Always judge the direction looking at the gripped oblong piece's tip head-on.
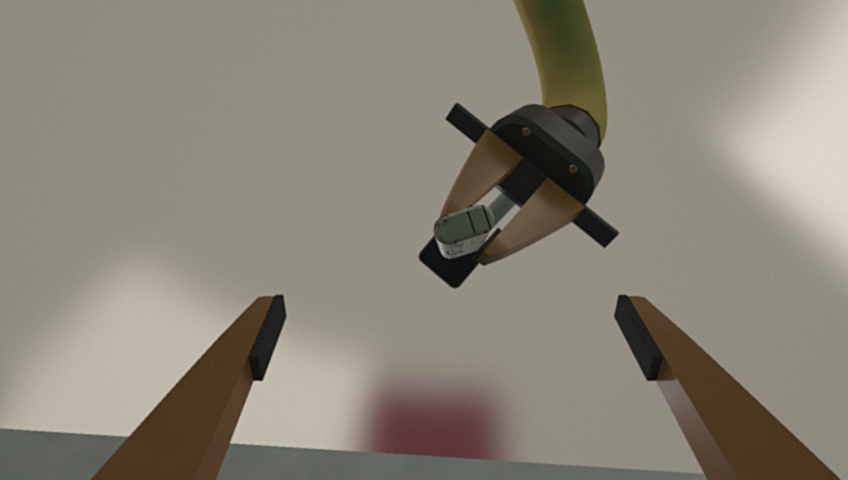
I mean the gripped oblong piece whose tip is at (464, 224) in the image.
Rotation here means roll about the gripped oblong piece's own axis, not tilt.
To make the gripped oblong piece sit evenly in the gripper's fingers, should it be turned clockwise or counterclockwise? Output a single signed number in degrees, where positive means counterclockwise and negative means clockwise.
31.5
